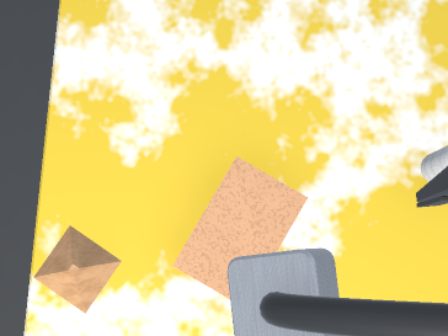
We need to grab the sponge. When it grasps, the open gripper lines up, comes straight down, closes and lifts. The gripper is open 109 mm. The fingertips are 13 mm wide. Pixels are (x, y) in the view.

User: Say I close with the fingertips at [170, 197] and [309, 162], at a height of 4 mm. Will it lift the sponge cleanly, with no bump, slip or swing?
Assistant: No
